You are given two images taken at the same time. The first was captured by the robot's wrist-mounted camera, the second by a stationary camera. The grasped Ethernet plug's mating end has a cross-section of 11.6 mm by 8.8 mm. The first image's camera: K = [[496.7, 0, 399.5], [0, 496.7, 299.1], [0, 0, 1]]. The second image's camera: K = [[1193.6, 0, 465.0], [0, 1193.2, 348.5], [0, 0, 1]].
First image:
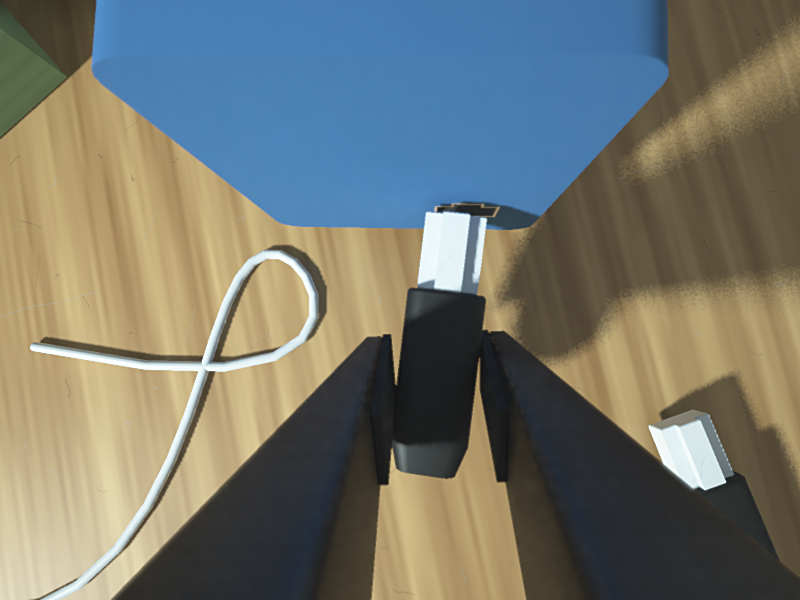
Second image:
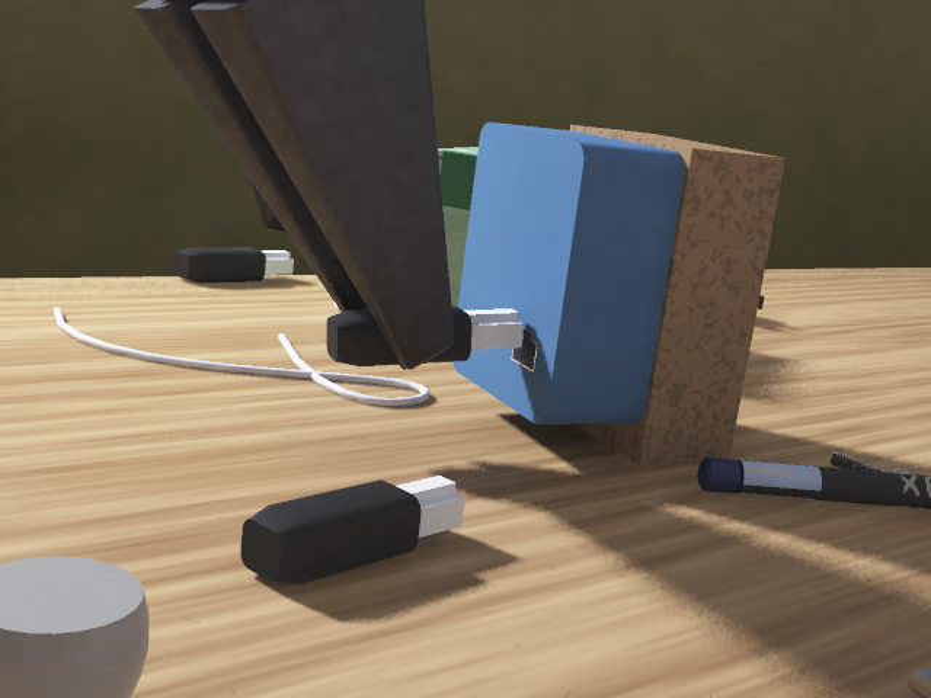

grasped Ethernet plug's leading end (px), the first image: (455,216)
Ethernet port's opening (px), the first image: (465,211)
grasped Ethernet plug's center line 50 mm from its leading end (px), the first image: (425,465)
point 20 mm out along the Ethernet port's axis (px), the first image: (464,306)
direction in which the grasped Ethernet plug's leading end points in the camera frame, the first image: [0.12, -0.99, -0.02]
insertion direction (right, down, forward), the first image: [0.03, -1.00, 0.08]
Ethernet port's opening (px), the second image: (524,351)
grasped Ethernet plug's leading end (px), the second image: (515,330)
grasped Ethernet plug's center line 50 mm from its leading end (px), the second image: (333,339)
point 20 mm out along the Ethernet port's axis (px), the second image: (457,350)
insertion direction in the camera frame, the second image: [0.90, 0.01, 0.44]
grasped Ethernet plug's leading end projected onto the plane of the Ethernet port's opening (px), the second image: (523,330)
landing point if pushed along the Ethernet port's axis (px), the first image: (456,204)
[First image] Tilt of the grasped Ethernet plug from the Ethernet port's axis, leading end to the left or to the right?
right
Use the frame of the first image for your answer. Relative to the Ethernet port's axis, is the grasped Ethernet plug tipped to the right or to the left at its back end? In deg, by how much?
left, 6°
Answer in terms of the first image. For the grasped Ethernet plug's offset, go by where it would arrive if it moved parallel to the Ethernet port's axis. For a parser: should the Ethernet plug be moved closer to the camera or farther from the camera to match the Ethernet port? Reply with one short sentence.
It should be moved farther from the camera.
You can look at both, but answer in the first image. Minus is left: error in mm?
-2 mm
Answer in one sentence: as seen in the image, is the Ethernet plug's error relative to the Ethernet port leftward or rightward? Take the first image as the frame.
Its error is leftward.
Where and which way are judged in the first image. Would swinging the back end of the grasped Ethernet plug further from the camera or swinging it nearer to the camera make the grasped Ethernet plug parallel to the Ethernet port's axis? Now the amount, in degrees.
nearer, 5°
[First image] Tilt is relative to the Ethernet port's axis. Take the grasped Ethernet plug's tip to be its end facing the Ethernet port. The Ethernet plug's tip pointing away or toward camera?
toward
